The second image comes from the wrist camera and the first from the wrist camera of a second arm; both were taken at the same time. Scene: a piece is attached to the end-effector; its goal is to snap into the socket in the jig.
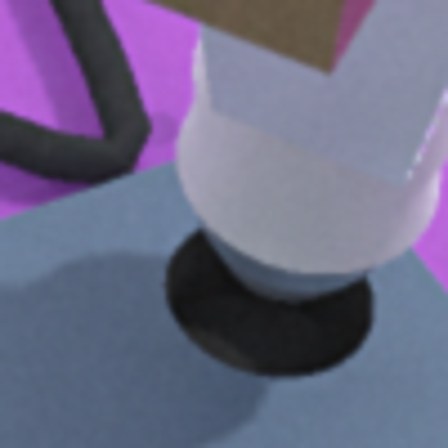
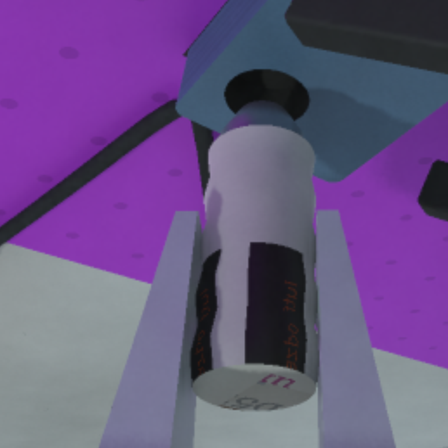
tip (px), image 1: (285, 250)
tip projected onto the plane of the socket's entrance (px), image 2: (265, 97)
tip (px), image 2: (263, 117)
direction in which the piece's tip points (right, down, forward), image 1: [-0.16, 0.58, 0.80]
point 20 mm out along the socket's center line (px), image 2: (257, 177)
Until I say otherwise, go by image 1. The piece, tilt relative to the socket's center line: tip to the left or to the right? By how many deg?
0°
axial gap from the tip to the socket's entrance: 5.3 mm
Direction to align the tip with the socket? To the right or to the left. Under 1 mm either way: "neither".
neither
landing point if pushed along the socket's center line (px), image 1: (274, 292)
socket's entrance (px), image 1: (270, 293)
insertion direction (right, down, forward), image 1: [-0.17, 0.63, 0.76]
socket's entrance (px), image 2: (266, 98)
